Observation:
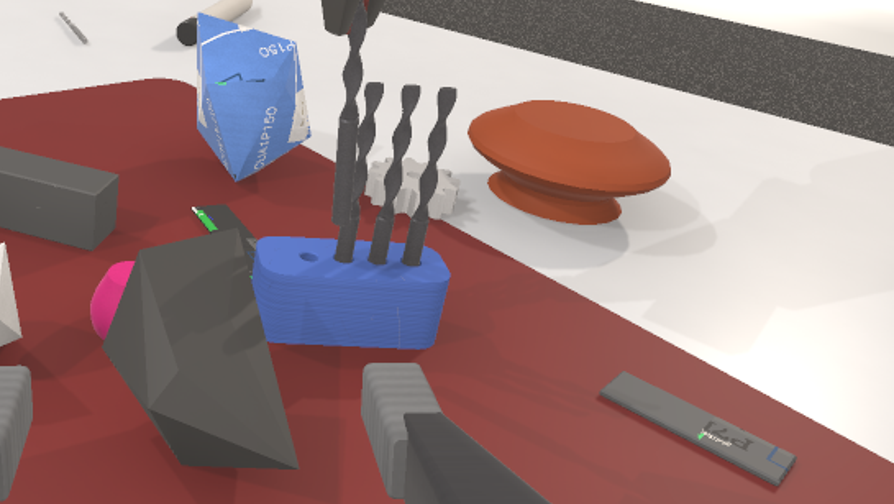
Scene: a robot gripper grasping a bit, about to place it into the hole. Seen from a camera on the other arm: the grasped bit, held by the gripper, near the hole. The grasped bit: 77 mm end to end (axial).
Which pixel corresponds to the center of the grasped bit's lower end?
(340, 222)

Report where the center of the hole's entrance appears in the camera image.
(309, 256)

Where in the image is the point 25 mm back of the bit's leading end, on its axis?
(346, 147)

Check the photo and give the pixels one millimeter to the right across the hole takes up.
3.2

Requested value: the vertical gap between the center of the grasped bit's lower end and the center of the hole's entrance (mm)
18.5

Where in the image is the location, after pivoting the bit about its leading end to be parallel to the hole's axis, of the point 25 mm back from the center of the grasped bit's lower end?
(354, 143)

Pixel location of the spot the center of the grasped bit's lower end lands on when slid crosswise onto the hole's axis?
(318, 203)

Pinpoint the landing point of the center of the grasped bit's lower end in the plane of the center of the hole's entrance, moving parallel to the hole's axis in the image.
(331, 276)

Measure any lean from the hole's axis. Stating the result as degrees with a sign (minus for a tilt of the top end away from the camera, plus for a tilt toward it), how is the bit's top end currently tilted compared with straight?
+7.6°

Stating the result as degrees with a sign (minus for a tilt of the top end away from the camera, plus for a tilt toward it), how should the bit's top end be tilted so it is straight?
-7.6°

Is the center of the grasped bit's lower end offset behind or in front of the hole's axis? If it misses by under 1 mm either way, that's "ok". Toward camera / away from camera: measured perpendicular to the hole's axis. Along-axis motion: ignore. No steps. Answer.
In front

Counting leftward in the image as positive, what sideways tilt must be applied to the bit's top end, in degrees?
-4.7°

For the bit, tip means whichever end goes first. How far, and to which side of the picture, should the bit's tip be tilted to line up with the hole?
4.7° to the left

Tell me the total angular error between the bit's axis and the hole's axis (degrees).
9.0
